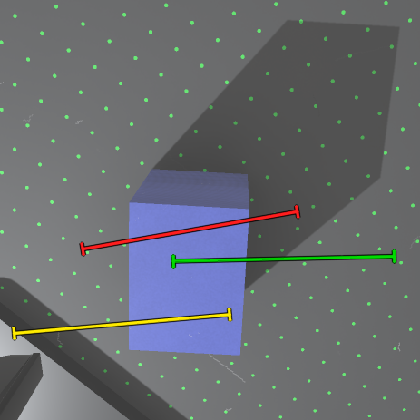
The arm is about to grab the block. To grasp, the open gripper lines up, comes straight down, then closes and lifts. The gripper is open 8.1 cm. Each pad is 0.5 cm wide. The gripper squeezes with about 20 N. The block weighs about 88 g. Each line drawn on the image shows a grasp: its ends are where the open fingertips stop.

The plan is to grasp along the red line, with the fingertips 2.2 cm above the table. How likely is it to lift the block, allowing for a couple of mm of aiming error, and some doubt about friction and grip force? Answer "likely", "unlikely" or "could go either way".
likely
